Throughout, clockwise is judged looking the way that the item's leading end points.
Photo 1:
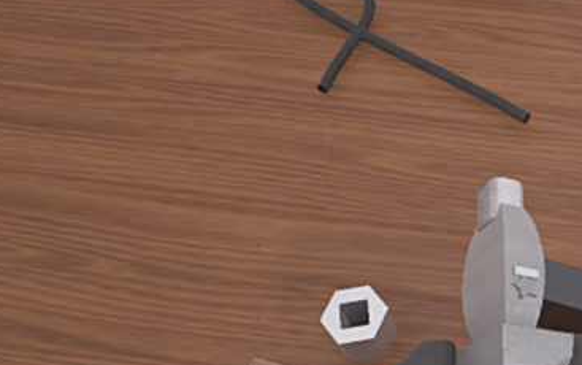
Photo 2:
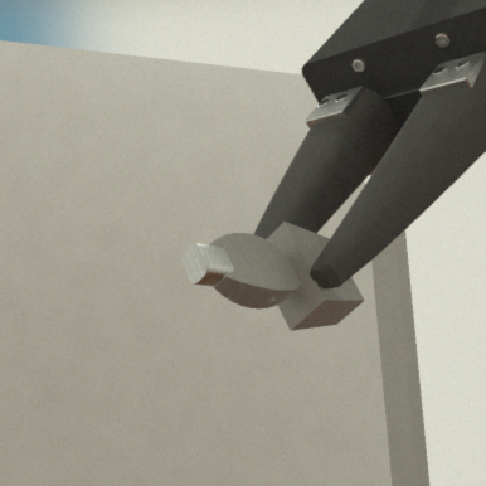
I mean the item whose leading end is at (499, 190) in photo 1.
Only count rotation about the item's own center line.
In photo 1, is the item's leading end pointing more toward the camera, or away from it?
Away

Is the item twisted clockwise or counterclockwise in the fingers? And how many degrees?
Clockwise, 30.7°
